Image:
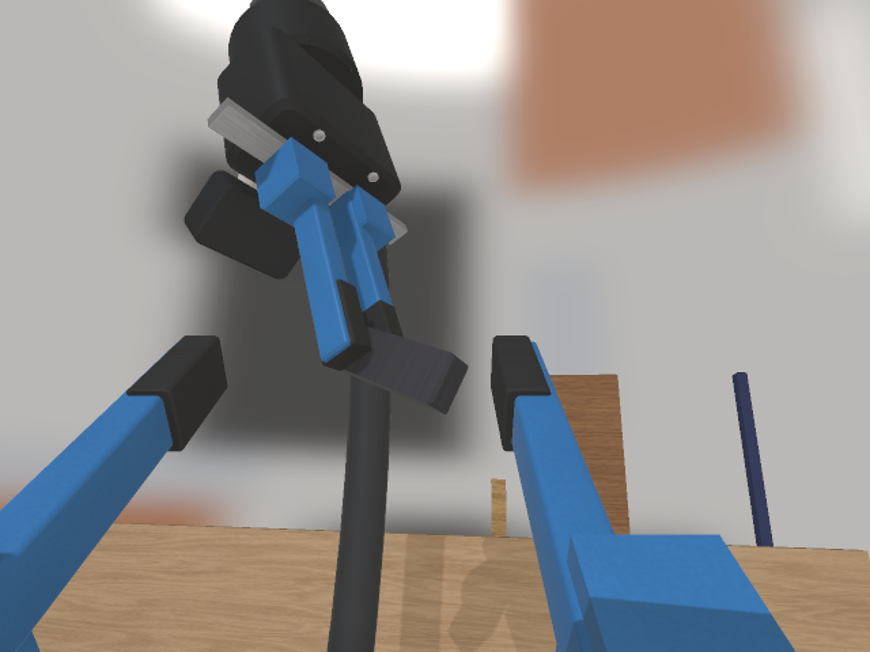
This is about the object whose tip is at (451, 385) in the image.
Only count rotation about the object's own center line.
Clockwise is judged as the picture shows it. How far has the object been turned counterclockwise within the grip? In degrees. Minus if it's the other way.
-8

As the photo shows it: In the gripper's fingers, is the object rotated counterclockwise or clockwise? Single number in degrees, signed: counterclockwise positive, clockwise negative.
-8

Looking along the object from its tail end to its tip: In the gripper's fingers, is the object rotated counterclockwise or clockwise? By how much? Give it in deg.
8° counterclockwise
